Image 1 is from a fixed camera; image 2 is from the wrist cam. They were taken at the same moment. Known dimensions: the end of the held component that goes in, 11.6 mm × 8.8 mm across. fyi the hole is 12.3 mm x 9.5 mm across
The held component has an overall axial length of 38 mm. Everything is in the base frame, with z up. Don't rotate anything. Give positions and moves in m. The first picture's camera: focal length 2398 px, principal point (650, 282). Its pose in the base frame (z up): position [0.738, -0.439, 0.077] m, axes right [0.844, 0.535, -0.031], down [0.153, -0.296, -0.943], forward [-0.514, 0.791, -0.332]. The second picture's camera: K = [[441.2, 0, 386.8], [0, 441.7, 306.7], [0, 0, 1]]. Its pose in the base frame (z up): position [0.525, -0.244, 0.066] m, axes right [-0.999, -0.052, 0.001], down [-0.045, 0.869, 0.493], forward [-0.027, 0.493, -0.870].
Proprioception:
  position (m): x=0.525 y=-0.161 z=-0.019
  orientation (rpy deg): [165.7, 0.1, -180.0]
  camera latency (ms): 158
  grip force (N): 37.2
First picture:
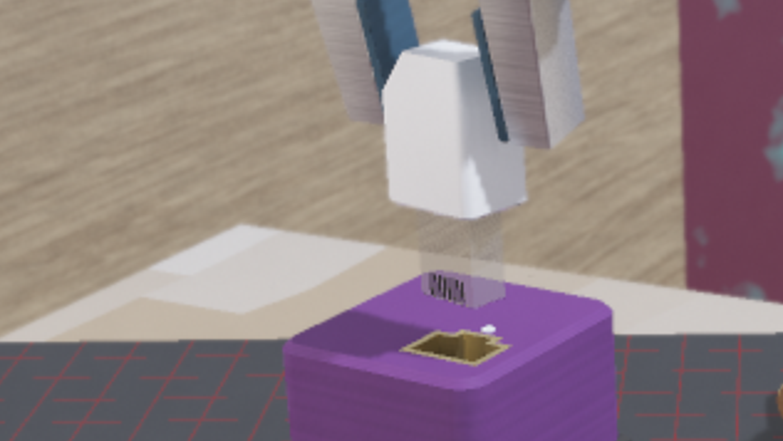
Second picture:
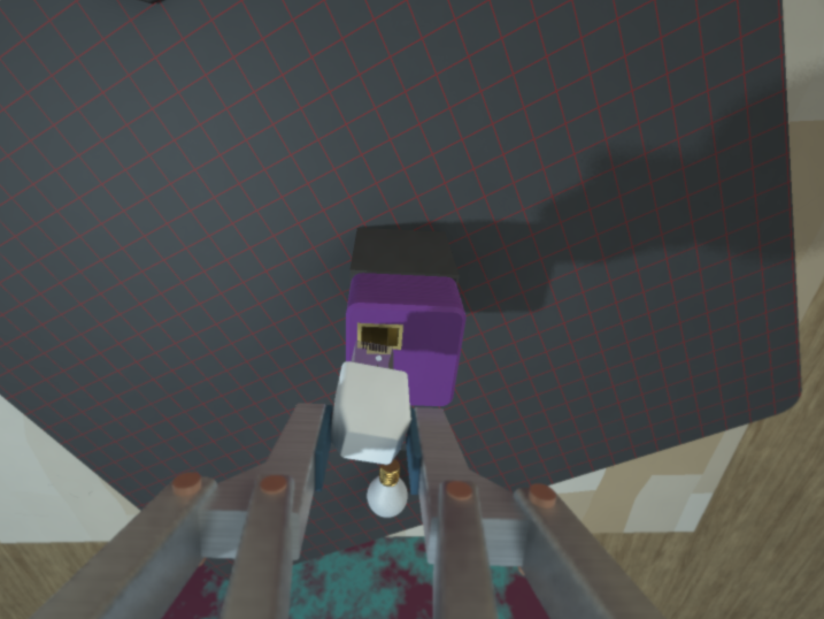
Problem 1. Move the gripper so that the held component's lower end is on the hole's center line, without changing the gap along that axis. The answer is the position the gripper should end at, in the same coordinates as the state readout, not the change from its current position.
x=0.523 y=-0.161 z=-0.019
